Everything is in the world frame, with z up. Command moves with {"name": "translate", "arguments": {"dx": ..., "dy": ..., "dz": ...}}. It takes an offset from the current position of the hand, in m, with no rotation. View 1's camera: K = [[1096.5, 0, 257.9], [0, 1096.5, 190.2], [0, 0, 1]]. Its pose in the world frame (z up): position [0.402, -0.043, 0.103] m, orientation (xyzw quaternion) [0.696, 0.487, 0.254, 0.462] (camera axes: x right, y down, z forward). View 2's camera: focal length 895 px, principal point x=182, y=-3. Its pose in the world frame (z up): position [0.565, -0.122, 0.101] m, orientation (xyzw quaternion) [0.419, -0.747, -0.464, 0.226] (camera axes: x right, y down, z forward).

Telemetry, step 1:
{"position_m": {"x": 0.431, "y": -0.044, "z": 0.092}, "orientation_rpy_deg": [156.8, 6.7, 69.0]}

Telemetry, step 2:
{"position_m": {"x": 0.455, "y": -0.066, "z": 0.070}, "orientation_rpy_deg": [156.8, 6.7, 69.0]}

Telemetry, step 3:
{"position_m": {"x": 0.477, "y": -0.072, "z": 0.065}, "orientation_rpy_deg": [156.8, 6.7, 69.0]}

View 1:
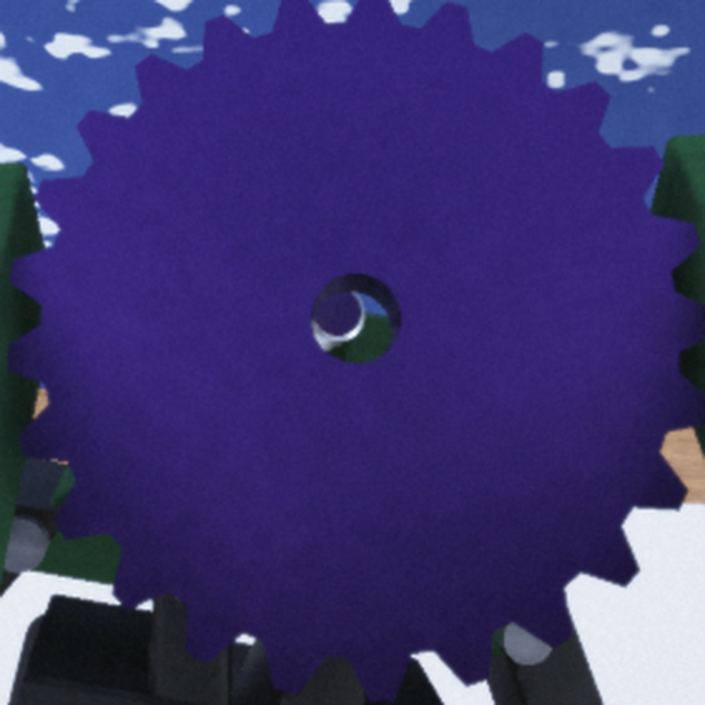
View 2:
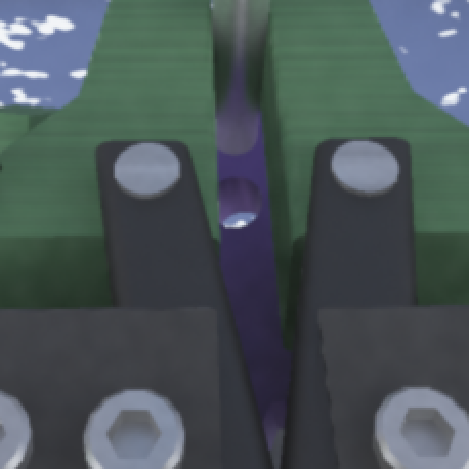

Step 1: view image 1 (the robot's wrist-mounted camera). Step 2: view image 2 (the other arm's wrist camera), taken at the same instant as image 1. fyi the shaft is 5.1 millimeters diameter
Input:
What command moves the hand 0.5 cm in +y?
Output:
{"name": "translate", "arguments": {"dx": 0.000, "dy": 0.005, "dz": 0.000}}
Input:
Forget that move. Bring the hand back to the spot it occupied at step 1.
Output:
{"name": "translate", "arguments": {"dx": -0.046, "dy": 0.028, "dz": 0.027}}
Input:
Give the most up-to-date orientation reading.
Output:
[156.8, 6.7, 69.0]
